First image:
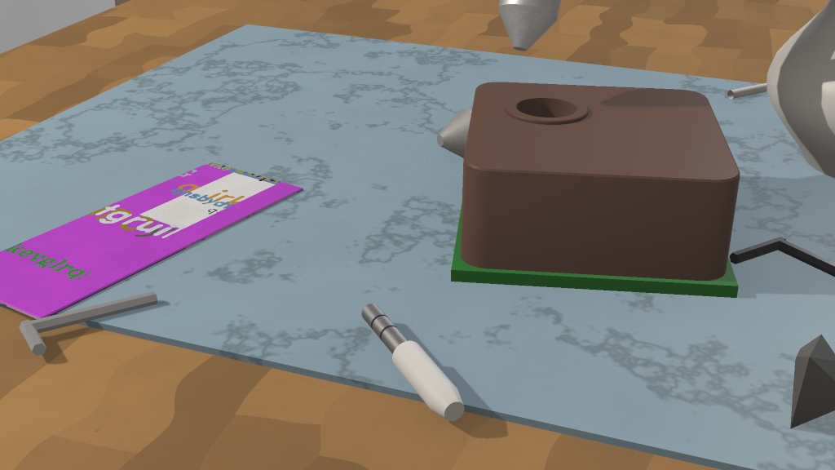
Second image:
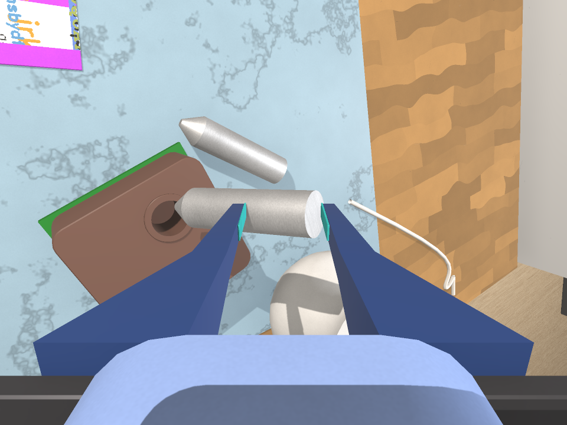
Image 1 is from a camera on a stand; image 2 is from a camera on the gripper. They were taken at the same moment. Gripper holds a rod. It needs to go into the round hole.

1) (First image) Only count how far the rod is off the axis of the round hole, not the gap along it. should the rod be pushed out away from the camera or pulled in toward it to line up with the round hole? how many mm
pulled in toward the camera, 5.2 mm
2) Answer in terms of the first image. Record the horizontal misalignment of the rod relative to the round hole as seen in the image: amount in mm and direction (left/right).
11.6 mm left
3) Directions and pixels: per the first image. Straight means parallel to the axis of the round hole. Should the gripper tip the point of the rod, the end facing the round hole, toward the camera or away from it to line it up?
Away from it
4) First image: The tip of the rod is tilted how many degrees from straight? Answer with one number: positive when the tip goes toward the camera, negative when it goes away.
+30°
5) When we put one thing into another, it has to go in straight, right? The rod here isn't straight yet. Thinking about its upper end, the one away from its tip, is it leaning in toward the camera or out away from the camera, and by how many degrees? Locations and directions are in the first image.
Out away from the camera, 30 degrees.
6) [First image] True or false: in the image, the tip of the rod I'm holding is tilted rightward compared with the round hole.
False
